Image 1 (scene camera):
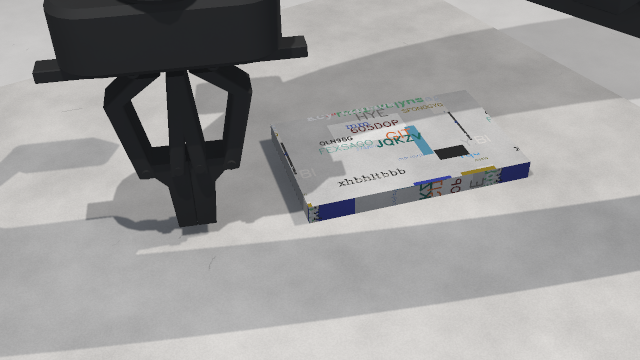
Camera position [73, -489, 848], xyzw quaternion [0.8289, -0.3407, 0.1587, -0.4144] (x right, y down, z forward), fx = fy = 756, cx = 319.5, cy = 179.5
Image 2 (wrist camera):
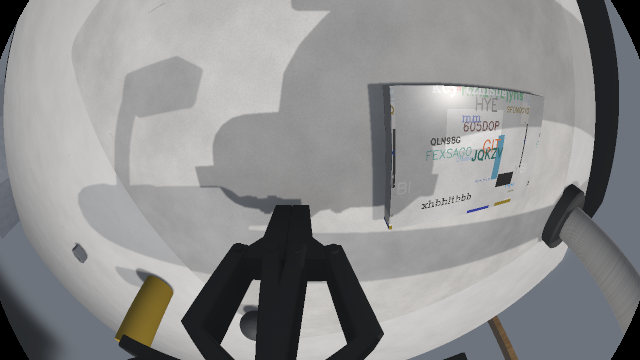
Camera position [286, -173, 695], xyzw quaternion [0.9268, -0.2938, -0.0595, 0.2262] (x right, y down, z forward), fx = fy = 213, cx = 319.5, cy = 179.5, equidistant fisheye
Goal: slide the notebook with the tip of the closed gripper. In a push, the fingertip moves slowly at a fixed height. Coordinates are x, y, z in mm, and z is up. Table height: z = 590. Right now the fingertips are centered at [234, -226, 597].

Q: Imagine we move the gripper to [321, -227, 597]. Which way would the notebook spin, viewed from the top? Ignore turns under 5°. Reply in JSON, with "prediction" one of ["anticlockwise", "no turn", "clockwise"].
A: {"prediction": "clockwise"}

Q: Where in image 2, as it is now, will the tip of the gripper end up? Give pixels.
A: [428, 135]

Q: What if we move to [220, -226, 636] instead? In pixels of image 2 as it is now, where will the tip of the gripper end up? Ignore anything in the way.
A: [264, 278]

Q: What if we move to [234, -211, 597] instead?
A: [276, 198]

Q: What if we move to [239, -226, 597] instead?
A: [300, 212]

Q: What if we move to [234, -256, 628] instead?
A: [325, 286]
